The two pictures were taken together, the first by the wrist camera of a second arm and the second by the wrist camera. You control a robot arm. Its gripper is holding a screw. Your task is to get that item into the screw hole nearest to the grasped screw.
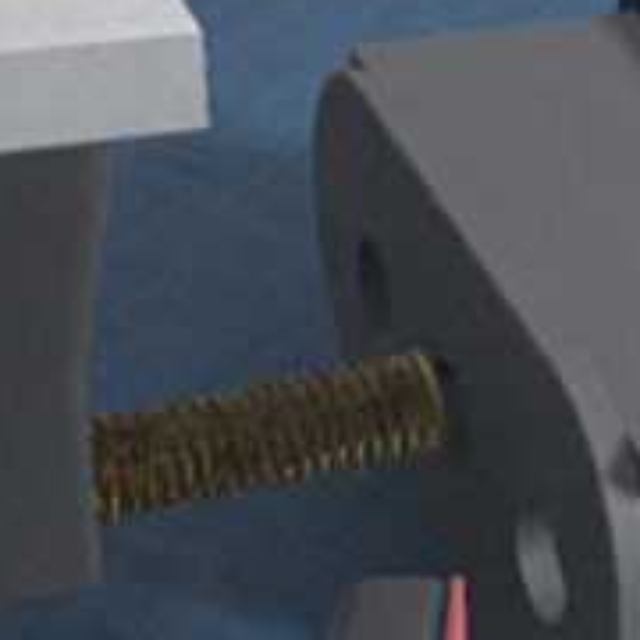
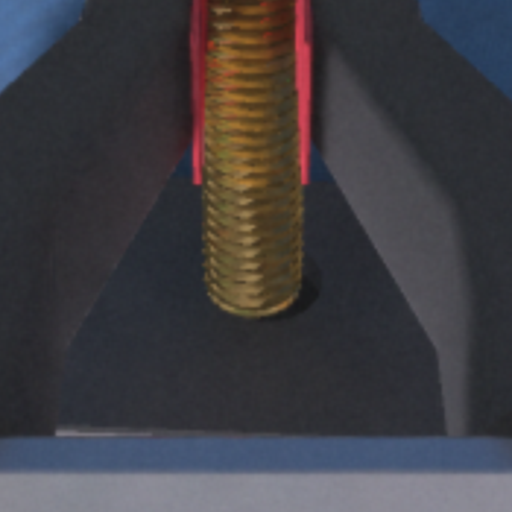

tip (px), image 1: (429, 401)
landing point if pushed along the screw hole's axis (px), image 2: (253, 302)
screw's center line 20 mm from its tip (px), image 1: (211, 447)
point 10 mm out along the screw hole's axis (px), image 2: (269, 208)
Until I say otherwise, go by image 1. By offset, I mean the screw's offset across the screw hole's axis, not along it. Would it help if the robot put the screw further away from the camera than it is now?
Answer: Yes
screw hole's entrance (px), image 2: (268, 280)
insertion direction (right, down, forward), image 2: [0.00, 0.85, 0.53]
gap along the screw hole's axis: 3 mm
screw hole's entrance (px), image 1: (450, 416)
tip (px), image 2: (253, 284)
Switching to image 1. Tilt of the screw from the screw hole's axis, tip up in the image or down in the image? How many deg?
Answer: 1° up
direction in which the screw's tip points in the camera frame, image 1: [0.92, -0.23, 0.31]
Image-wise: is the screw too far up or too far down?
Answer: Too far up
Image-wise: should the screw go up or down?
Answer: Down
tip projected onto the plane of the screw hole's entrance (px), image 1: (456, 396)
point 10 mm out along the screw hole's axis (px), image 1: (345, 436)
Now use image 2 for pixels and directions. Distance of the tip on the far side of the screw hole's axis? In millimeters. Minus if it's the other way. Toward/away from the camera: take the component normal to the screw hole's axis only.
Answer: -3
